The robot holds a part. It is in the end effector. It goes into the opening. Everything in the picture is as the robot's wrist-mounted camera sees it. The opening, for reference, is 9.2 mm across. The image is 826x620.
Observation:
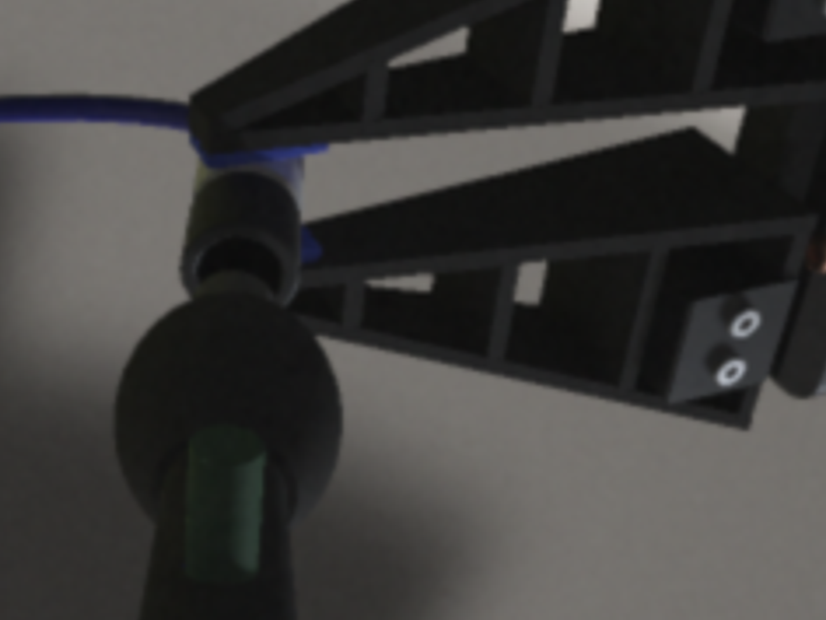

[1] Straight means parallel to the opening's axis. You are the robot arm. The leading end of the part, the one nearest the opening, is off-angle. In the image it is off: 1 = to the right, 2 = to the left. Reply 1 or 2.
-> 2
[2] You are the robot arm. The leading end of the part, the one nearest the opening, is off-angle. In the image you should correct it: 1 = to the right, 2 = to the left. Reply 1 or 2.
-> 1
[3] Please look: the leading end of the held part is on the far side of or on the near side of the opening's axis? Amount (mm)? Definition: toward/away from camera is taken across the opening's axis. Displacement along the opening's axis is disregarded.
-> 0 mm
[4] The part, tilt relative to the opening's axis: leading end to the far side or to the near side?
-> Far side
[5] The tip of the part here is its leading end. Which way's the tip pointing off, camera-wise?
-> Away from the camera.
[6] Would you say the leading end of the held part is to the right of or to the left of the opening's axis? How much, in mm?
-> 0 mm
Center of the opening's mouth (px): (238, 274)
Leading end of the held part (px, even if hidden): (233, 307)
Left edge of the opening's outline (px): (196, 269)
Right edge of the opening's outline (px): (281, 279)
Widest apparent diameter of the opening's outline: 86 px
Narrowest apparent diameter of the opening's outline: 71 px
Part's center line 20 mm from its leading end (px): (228, 404)
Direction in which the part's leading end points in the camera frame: [0.05, -0.37, 0.93]
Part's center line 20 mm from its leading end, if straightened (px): (218, 437)
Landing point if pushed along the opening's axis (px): (236, 276)
